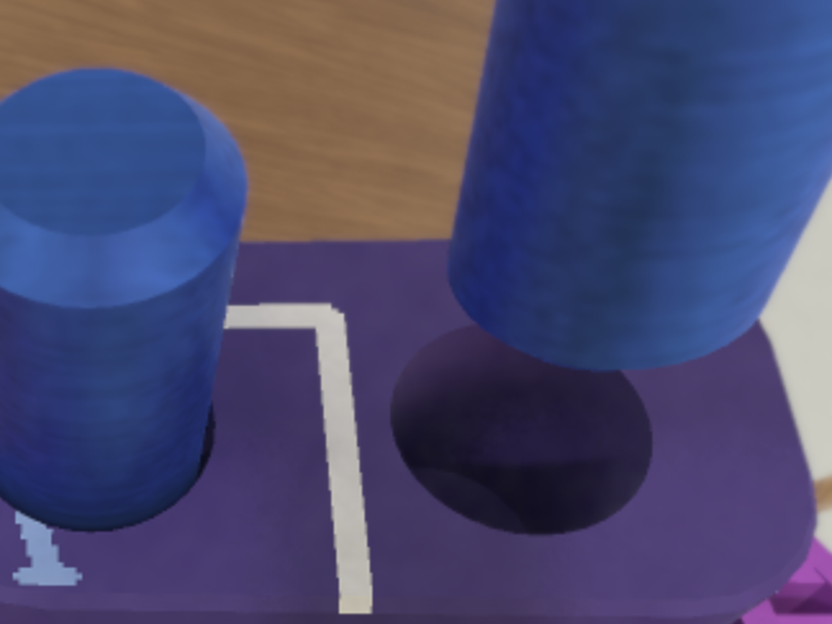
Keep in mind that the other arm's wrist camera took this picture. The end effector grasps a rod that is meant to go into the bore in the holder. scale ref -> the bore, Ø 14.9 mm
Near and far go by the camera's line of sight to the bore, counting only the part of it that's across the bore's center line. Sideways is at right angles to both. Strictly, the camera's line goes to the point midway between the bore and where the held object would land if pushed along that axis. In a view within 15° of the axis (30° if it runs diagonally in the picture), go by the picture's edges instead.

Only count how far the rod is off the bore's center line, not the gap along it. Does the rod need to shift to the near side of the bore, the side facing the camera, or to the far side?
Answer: far

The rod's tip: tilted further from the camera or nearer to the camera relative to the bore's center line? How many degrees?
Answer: 4° nearer

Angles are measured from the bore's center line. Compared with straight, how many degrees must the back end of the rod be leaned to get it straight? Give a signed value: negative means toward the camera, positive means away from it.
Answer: -4°

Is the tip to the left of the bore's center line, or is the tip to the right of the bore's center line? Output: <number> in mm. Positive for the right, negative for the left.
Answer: -0.4

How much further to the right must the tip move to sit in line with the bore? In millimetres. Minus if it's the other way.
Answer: +0.4

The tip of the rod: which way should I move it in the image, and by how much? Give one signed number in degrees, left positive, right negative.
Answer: 12°

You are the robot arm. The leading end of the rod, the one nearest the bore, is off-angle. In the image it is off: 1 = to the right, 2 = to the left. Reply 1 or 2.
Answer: 1
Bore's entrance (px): [519, 423]
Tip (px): [591, 299]
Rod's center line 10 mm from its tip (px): [657, 102]
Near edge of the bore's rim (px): [459, 514]
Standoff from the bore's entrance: 12.3 mm
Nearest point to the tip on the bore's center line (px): [615, 280]
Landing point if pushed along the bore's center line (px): [499, 439]
